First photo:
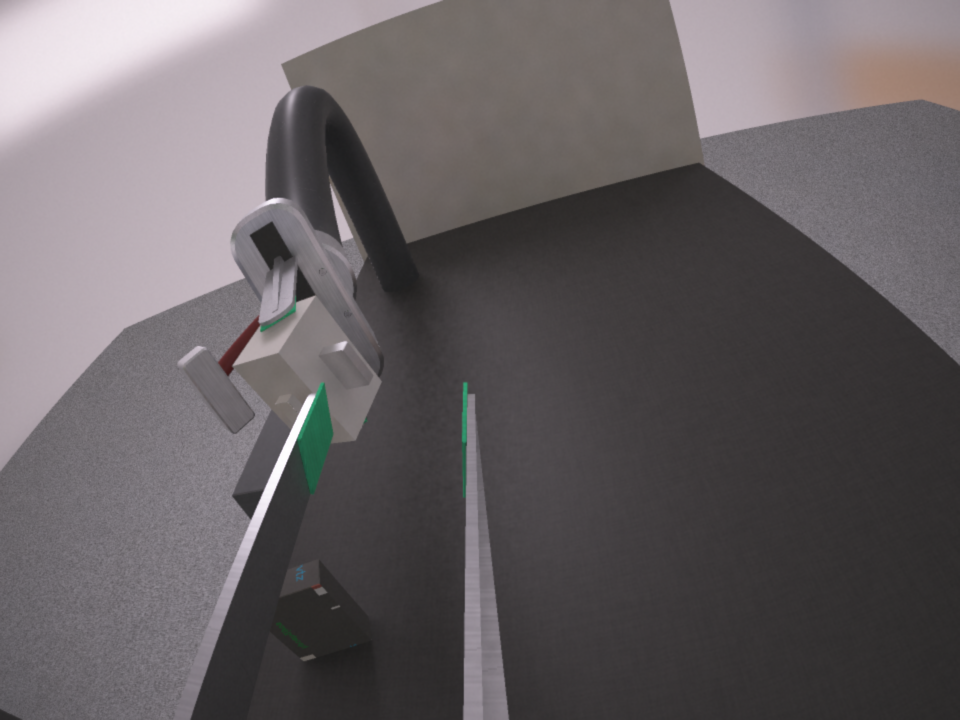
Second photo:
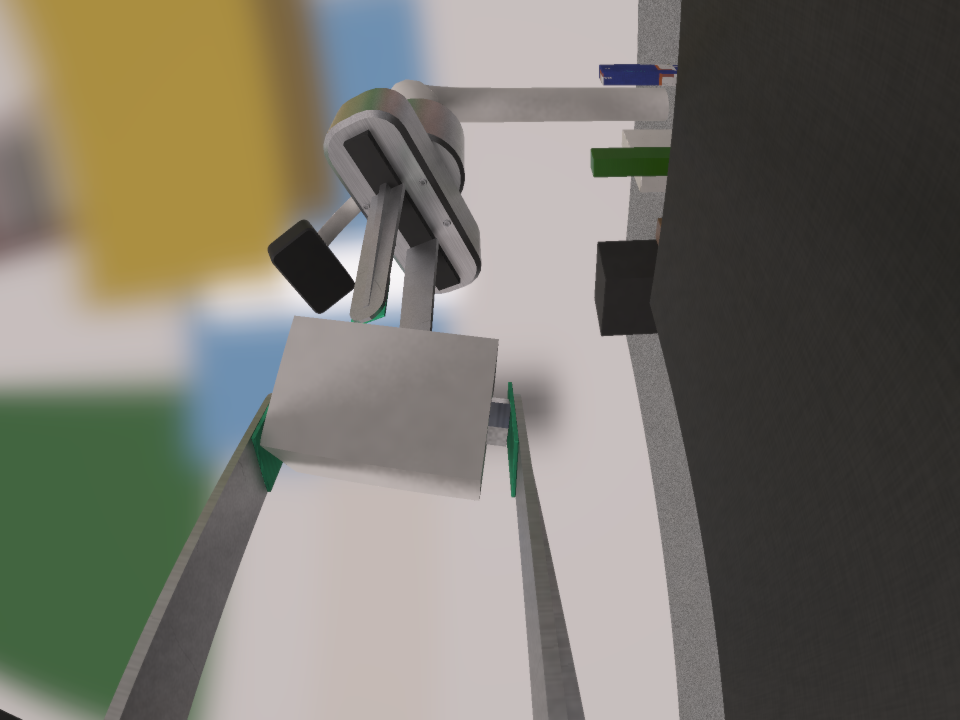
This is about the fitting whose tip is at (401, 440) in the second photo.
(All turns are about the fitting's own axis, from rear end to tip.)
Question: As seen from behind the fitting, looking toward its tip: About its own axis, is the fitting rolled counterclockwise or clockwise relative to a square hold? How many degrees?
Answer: 8° clockwise

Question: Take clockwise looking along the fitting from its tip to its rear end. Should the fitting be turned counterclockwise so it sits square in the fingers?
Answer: no

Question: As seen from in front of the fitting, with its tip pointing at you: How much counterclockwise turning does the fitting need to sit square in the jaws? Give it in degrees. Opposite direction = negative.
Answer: -8

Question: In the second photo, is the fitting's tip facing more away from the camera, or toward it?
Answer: away

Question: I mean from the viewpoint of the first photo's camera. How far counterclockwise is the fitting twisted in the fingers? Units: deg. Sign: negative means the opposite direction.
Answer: 8
